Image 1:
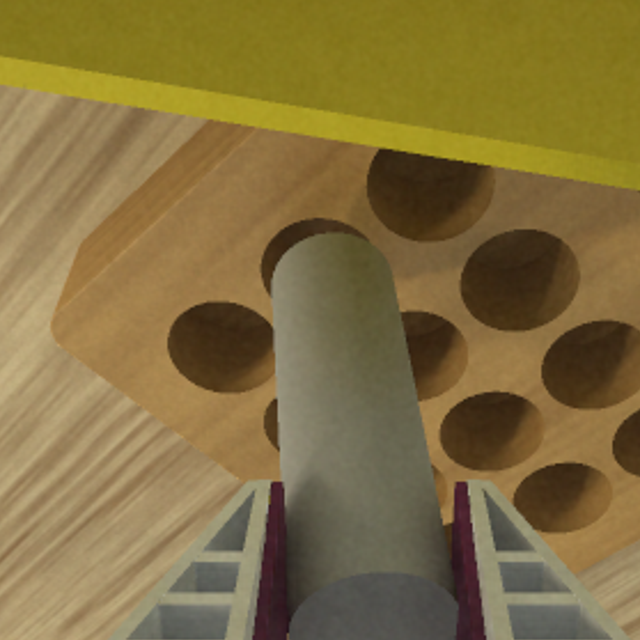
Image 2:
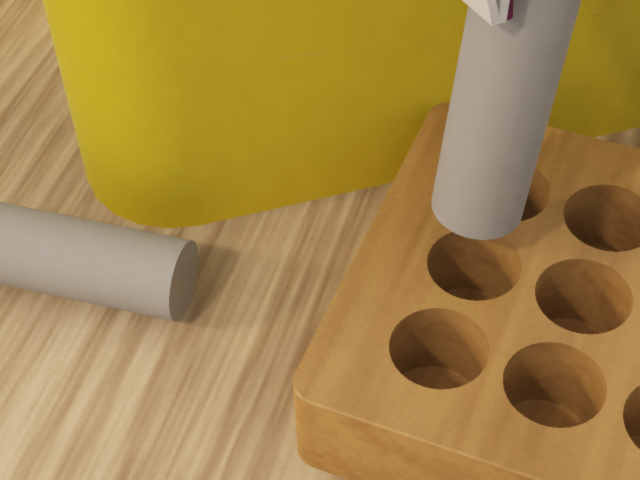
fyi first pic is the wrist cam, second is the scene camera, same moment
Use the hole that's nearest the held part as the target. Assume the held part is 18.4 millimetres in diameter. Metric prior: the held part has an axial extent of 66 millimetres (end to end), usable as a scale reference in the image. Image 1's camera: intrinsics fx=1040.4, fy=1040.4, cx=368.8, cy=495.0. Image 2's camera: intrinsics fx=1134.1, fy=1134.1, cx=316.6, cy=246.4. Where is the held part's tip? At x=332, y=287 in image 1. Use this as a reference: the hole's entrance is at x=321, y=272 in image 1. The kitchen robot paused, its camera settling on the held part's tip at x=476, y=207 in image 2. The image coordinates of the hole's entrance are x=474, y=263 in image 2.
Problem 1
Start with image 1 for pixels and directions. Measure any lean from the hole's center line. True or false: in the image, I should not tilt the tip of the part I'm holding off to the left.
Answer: True
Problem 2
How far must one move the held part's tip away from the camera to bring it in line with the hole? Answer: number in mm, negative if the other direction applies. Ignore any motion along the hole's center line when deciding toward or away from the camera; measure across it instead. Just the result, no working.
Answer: +4.8
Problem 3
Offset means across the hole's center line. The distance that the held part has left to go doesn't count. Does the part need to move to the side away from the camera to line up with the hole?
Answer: Yes
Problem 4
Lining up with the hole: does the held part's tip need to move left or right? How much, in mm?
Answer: 1.9 mm left
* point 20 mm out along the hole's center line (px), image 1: x=316, y=346
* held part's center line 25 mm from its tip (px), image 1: x=345, y=390
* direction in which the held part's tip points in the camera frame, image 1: [-0.09, -0.69, 0.71]
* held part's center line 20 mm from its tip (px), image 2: x=494, y=131
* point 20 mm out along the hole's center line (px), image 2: x=482, y=196
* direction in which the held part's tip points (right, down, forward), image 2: [-0.06, 0.69, 0.72]
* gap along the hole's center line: 11.5 mm
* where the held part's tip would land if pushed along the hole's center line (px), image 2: x=472, y=244
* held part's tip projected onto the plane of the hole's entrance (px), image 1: x=334, y=246
